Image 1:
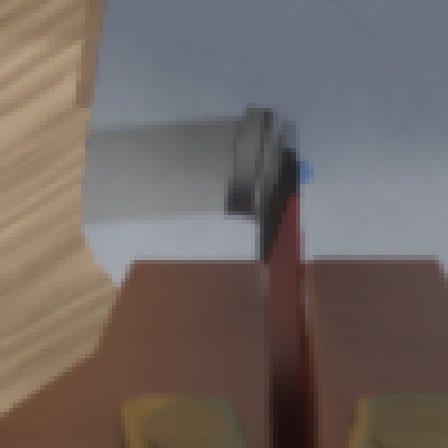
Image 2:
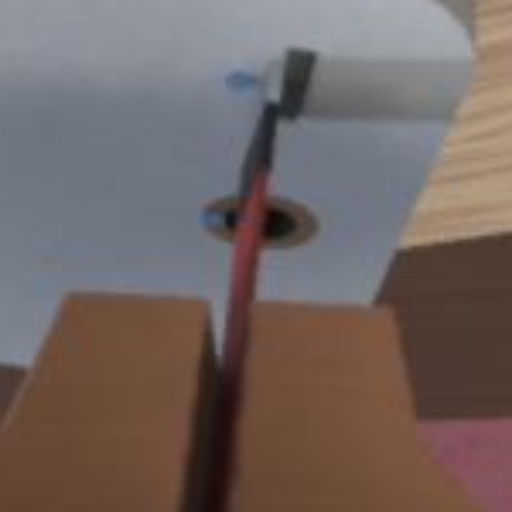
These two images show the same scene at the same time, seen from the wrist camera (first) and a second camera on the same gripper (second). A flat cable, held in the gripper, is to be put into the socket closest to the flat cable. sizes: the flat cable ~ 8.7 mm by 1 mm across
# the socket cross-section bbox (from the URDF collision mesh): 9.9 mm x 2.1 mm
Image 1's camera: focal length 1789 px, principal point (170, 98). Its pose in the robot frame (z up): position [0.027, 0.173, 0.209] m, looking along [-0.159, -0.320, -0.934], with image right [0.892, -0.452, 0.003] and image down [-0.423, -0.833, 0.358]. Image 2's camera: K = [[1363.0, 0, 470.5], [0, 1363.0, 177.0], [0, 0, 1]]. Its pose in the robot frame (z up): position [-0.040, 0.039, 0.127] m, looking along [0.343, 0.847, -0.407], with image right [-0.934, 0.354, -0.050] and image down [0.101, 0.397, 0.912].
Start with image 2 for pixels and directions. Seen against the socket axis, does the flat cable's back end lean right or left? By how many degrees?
0 deg

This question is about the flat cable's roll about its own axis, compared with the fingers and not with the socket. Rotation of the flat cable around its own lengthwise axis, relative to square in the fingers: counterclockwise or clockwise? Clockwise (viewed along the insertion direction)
clockwise

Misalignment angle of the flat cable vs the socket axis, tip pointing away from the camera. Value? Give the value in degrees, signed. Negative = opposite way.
4

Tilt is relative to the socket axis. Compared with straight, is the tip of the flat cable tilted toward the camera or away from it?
The tip is tilted 4° away from the camera.

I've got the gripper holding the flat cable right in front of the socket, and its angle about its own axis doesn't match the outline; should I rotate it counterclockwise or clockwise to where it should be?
Rotate it 5° counterclockwise.

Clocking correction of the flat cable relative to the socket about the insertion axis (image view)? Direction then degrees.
CCW 5 deg

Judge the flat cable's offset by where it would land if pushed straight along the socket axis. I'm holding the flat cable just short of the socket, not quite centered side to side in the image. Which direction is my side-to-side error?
Leftward.
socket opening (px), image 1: (248, 164)
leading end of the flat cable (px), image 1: (275, 165)
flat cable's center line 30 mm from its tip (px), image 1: (289, 426)
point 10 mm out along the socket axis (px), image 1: (251, 231)
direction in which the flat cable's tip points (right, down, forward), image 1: [0.02, -0.53, 0.85]
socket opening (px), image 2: (293, 88)
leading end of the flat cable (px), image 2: (265, 93)
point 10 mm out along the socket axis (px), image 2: (281, 201)
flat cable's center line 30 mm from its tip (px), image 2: (221, 461)
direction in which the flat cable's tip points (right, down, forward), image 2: [0.01, -0.82, 0.57]
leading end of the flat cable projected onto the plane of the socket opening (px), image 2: (265, 87)
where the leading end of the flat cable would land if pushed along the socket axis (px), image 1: (275, 162)
